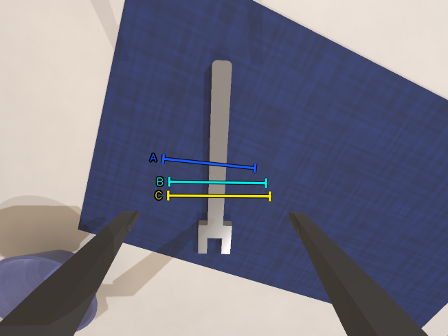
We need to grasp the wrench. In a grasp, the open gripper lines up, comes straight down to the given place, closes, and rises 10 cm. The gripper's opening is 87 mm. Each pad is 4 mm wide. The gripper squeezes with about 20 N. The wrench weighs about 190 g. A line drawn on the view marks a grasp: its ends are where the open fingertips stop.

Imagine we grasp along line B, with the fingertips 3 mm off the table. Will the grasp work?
Yes
